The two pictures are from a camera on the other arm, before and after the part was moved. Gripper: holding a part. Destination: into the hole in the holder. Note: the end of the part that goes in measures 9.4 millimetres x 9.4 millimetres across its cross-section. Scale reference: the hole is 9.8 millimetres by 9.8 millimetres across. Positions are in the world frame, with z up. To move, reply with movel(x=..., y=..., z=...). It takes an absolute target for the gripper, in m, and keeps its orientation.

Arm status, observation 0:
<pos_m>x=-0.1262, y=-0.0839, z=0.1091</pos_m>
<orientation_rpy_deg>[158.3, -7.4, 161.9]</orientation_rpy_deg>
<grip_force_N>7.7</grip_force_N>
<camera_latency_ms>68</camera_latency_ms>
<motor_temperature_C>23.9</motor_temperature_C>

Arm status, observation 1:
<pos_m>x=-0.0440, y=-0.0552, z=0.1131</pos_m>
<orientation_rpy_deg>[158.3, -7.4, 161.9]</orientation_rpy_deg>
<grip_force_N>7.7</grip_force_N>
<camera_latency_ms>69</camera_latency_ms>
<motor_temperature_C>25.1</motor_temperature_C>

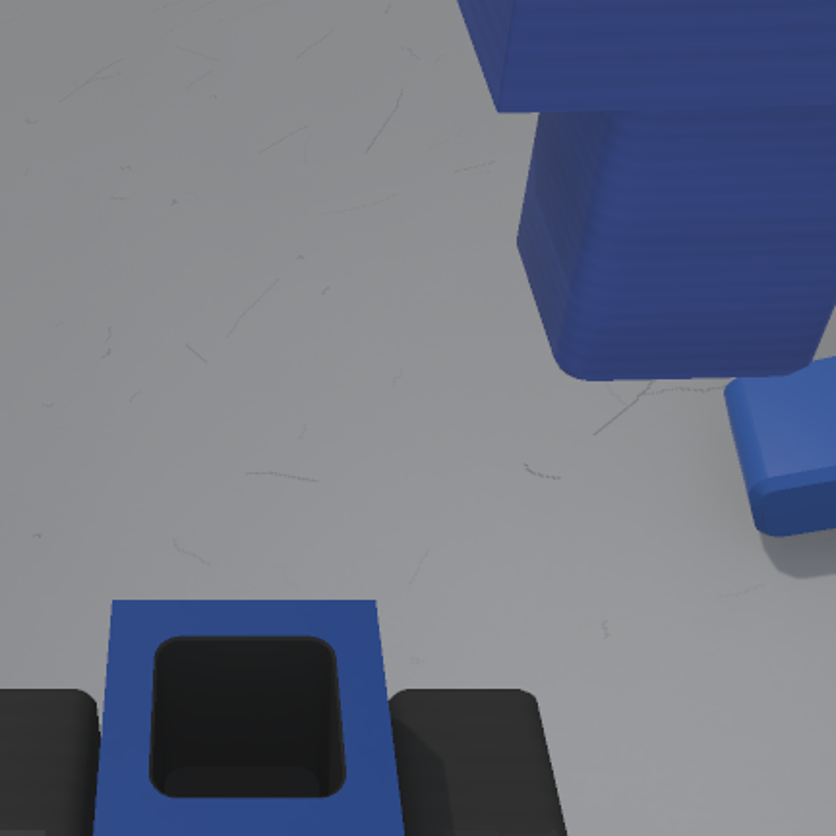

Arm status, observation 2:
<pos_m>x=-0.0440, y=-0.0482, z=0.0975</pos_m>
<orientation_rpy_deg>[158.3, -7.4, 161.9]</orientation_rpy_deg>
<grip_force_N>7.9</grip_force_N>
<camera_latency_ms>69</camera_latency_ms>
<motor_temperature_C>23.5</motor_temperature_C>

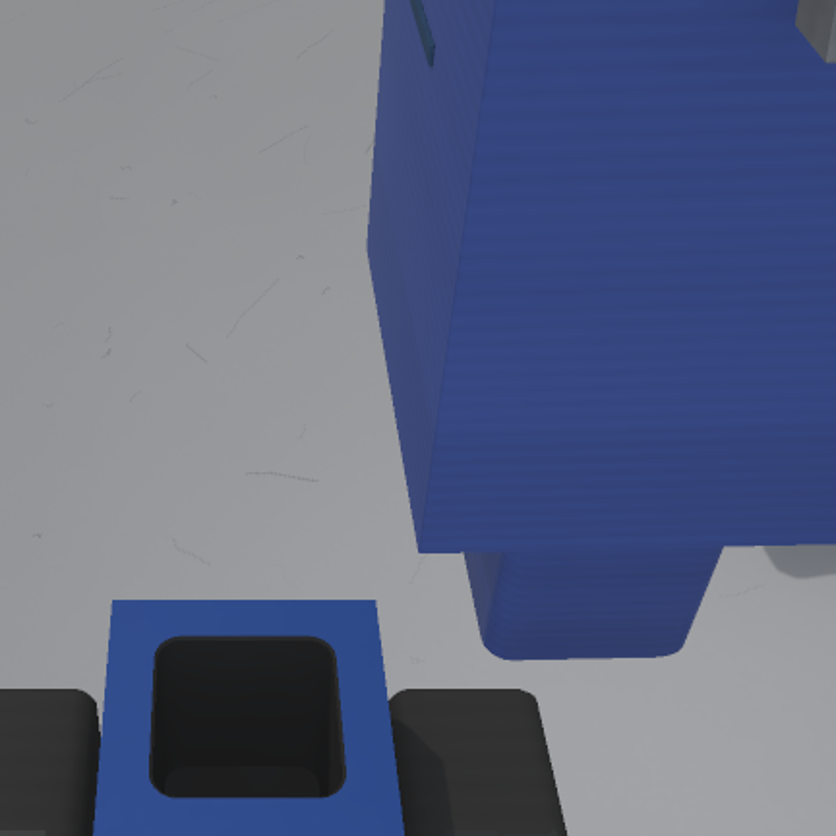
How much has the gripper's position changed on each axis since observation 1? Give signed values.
x=0.0000, y=0.0070, z=-0.0156
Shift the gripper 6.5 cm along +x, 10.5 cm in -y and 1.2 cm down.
movel(x=0.0210, y=-0.1532, z=0.0855)
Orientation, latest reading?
[158.3, -7.4, 161.9]
